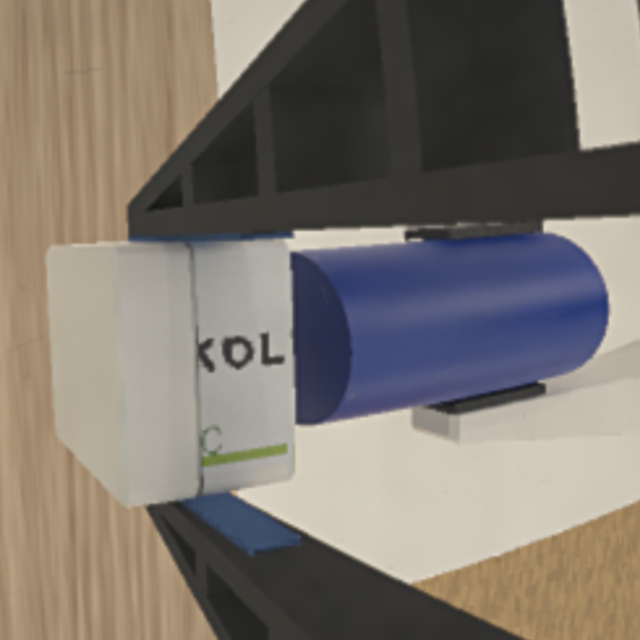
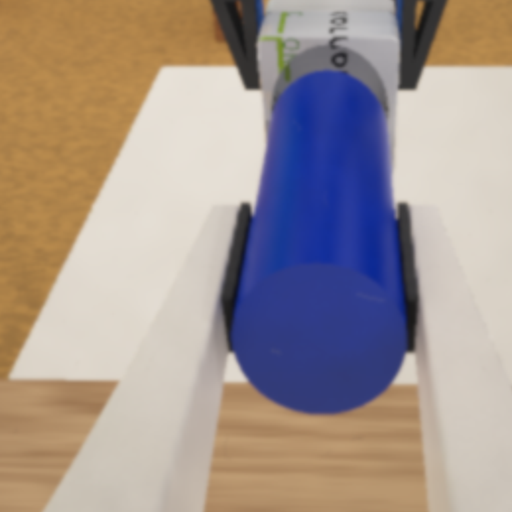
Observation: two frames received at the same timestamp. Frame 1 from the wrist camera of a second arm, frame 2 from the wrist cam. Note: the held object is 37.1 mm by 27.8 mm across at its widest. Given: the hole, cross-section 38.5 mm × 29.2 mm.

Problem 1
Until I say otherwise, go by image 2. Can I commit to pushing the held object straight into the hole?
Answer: Yes. It's lined up and straight, so guide it straight in.

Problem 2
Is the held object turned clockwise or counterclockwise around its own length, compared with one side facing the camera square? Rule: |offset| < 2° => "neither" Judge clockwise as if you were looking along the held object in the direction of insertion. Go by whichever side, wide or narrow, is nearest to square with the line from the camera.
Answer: counterclockwise
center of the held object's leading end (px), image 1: (290, 338)
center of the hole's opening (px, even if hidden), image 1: (230, 345)
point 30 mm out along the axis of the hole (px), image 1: (390, 325)
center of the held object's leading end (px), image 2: (328, 138)
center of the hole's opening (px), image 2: (329, 113)
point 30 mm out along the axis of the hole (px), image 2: (326, 194)
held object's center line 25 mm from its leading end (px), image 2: (325, 213)
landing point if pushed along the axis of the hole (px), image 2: (329, 113)
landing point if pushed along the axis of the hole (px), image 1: (230, 345)
